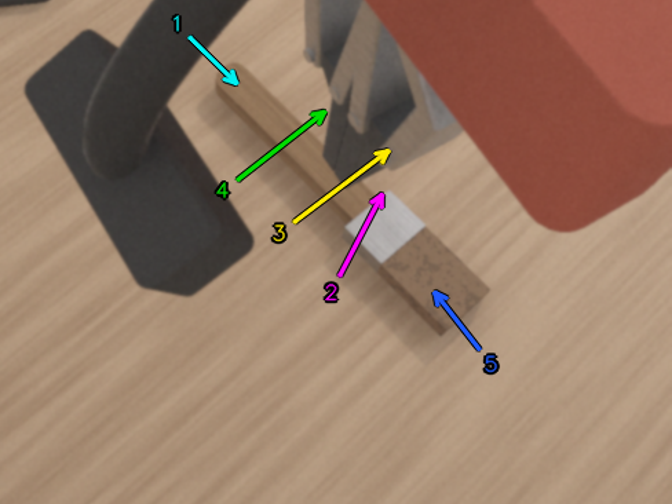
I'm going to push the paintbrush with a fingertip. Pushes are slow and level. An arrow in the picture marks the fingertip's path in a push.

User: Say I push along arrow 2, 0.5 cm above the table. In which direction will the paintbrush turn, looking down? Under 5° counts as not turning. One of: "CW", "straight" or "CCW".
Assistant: CCW
